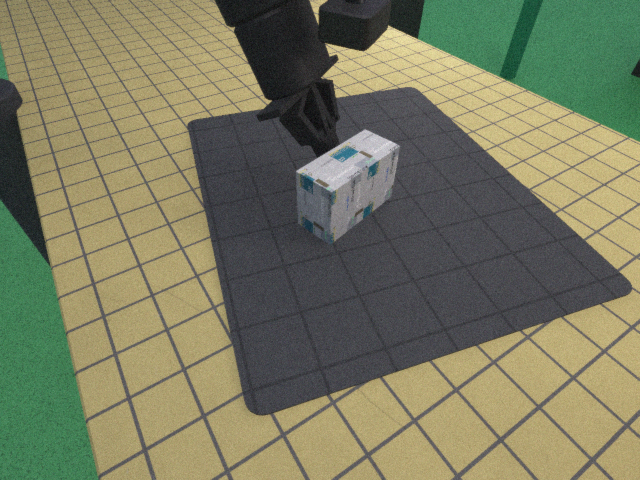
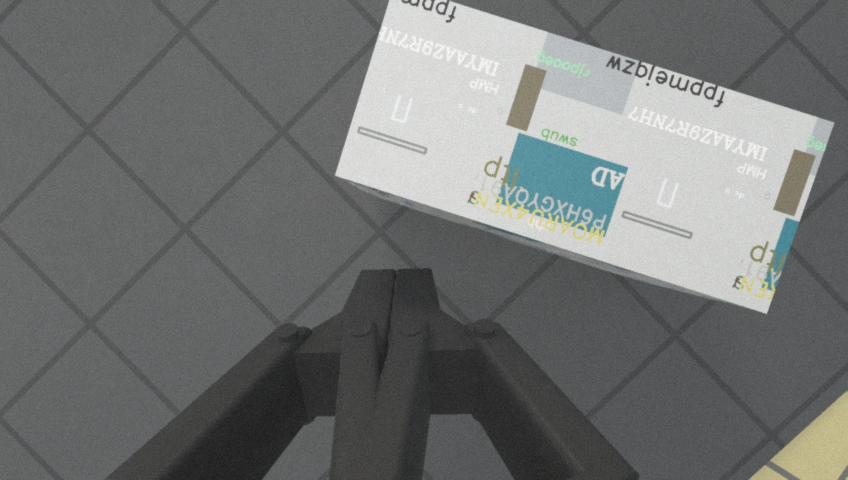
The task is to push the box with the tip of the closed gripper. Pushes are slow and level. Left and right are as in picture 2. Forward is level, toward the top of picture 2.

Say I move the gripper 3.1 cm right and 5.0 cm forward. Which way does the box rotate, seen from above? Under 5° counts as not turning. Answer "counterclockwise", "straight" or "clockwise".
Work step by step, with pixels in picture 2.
The push goes from (398, 296) to (511, 114).
In picture 2, it goes mostly up.
The center of mass is at (542, 169).
The push's line passes left of the center of mass.
Pushing up, left of the center of mass, turns it clockwise.
Answer: clockwise
